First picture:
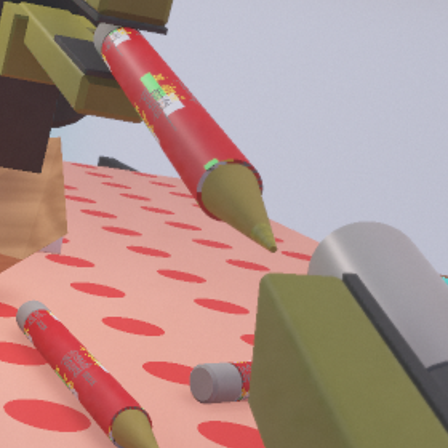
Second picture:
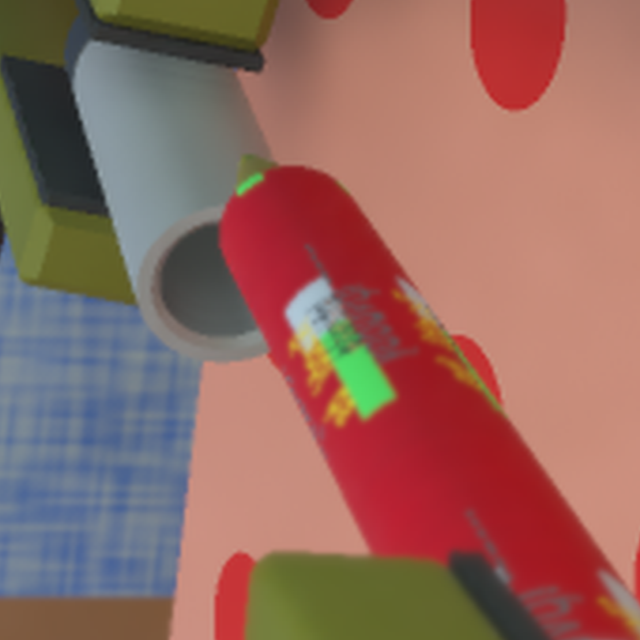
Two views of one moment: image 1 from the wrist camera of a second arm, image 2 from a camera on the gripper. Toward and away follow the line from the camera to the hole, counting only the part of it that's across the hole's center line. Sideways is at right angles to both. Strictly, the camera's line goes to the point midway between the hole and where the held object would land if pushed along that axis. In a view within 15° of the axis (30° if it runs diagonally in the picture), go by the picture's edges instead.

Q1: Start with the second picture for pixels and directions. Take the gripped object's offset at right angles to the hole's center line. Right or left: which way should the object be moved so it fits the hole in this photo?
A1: left
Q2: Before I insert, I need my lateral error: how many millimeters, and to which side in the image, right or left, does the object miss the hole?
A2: 5.7 mm, right
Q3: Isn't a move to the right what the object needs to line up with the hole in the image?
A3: No
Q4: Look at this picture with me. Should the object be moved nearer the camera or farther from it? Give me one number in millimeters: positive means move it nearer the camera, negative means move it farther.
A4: -12.5 mm
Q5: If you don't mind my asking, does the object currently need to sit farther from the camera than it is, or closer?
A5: farther
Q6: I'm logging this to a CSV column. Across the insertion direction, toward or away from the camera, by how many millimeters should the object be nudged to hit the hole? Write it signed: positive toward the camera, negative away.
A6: -12.5
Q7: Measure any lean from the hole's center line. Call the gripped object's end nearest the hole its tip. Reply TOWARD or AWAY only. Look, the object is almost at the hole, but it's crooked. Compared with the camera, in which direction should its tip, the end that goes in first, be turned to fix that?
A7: TOWARD
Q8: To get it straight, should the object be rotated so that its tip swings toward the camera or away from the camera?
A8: Toward the camera
